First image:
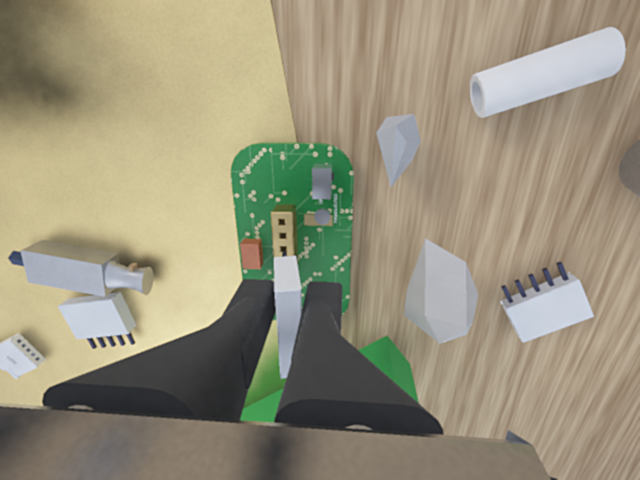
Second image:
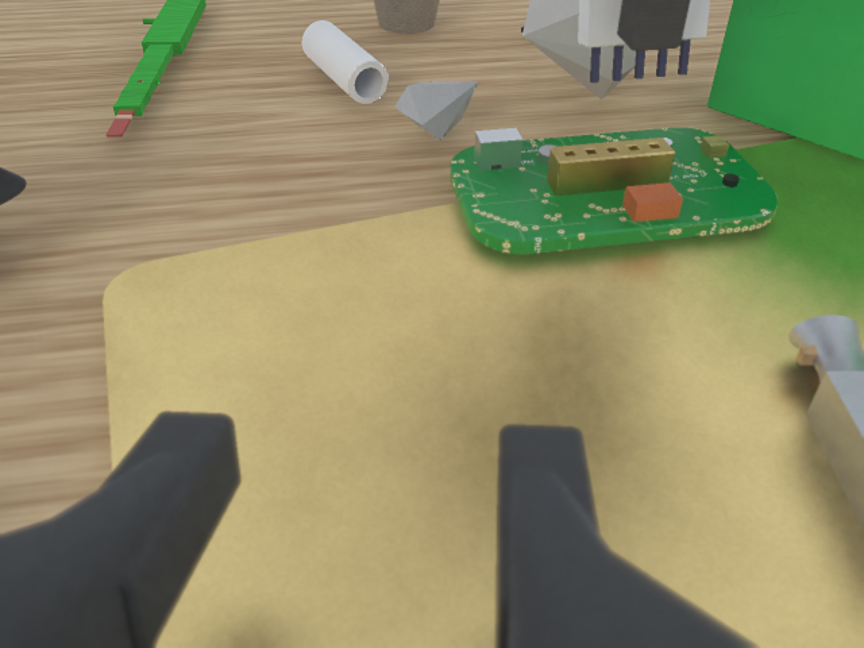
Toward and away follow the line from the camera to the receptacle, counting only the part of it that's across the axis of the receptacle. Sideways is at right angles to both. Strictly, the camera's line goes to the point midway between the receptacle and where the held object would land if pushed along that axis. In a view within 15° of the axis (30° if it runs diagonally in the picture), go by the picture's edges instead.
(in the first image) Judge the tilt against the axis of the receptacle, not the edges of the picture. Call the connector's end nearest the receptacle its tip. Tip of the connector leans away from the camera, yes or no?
Yes

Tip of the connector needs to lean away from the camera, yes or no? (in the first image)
No

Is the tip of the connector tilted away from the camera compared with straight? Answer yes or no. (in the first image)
yes

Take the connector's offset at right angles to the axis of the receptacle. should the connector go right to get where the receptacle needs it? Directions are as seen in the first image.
no

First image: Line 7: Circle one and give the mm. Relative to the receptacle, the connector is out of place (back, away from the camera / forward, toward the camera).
Back, away from the camera, 3.2 mm

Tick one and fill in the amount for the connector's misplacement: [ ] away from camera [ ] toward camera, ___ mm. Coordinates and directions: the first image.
Away from camera, 3.2 mm

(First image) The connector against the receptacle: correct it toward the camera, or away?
toward the camera

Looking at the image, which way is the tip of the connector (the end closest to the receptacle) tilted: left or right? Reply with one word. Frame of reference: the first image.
left
